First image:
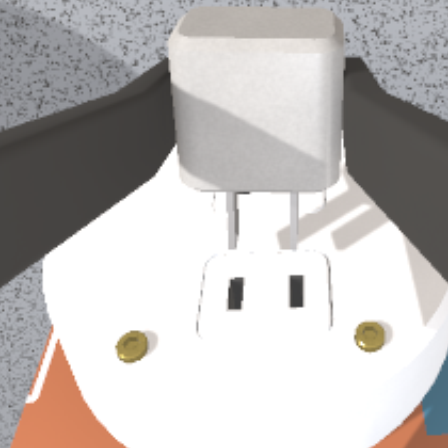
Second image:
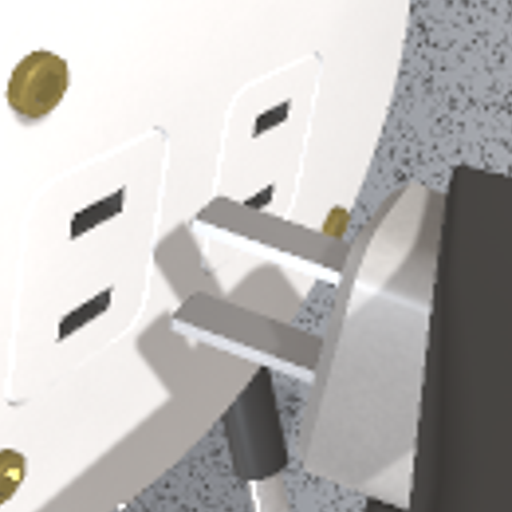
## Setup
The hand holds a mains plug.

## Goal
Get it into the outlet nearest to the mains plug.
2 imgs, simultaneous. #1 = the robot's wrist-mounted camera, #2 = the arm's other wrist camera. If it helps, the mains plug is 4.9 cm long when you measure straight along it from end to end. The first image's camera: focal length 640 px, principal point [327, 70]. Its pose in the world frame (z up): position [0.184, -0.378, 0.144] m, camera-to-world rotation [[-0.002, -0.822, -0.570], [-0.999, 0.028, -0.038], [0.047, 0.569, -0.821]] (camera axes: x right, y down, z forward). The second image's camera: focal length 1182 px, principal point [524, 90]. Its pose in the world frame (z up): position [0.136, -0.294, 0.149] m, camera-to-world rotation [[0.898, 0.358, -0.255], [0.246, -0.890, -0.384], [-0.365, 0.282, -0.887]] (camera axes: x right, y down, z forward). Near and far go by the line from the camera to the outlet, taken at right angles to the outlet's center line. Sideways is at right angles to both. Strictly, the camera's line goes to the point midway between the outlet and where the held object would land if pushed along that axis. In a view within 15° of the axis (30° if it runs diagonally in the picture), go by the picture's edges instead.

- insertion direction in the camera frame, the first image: [0.00, 0.82, 0.57]
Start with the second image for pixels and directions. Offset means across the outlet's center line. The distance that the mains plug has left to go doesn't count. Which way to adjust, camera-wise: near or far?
Near.
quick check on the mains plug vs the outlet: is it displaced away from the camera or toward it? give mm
away from the camera, 5.6 mm
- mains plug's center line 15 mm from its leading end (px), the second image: [318, 308]
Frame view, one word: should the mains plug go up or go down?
down
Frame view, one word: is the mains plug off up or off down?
up
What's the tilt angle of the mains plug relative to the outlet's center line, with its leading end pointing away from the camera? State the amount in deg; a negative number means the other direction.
-9
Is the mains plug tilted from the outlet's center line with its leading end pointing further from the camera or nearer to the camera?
nearer
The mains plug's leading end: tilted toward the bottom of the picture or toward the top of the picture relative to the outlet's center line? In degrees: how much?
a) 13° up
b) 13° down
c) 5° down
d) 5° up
c
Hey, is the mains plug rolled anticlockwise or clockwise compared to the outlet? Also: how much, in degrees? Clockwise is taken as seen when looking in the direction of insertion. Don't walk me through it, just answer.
2° clockwise
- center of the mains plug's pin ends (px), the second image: [191, 260]
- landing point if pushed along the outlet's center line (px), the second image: [137, 235]
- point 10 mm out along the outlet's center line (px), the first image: [263, 261]
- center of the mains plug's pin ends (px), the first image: [264, 241]
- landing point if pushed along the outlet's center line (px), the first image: [266, 263]
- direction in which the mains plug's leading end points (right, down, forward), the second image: [-0.94, -0.33, 0.09]
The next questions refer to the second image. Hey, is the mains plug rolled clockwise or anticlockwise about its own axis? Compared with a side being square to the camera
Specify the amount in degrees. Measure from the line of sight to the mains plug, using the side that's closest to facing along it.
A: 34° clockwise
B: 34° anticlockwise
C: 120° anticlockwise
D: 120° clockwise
B
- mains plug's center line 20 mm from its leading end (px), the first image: [262, 160]
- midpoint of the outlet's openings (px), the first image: [266, 292]
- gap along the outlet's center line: 7.2 mm
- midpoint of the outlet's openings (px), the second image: [91, 264]
